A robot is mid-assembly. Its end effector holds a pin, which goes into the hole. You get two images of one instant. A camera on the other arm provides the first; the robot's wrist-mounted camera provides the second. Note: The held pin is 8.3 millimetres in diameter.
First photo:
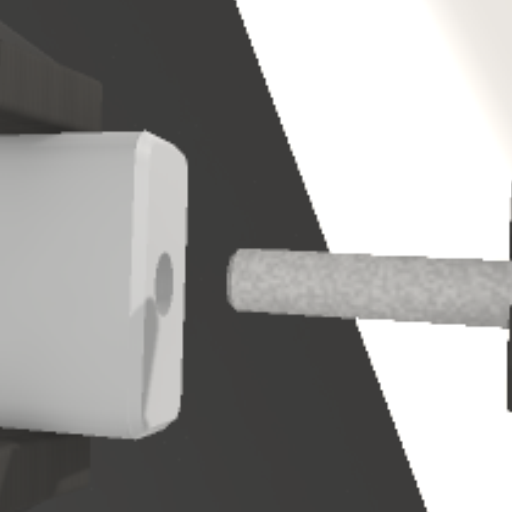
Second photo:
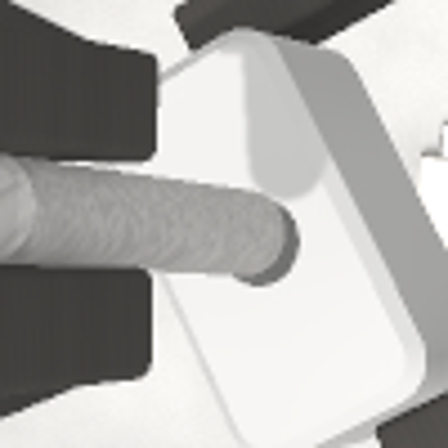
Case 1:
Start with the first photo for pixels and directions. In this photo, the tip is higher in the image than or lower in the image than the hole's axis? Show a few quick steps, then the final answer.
Tip at (232, 279), hole at (164, 284)
Gap along the axis ≈ 10.4 mm
Pushed straight in, it lands at (157, 276)
Its miss has a component of 7.2 px up in the image
Scale that way ≈ 7.18 px/mm
Offset = 7.2 / 7.18 = 1.0 mm
Final answer: higher

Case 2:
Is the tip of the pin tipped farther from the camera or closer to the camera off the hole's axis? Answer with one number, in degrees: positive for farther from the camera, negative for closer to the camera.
1

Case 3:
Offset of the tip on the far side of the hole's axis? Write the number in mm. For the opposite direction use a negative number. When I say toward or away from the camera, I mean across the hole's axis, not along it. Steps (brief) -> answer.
The first photo: tip at (232, 279), hole at (164, 284)
The second photo: tip at (248, 233), hole at (257, 241)
Let g be the gap along the axis, d the offset away from the first photo's camera, and s the offset downward in the first photo
s ≈ -1.0 mm
In the first photo it looks 9.1 mm out along the axis: 0.96 g + 0.28 d = 9.1
In the second photo it looks 0.9 mm out along the axis: 0.4 g + 0.8 d + 0.44 s = 0.9
Solving: g = 10.5 mm, d = -3.6 mm
Final answer: -3.6
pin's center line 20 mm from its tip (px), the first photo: (389, 287)
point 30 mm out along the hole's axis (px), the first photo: (388, 291)
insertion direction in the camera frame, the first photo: [-0.92, -0.03, 0.40]
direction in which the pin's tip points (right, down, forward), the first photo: [-0.91, -0.05, 0.41]
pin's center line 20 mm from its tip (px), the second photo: (155, 224)
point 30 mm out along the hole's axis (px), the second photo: (122, 239)
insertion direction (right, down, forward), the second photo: [0.50, 0.03, 0.87]
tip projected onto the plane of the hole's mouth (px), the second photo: (289, 234)
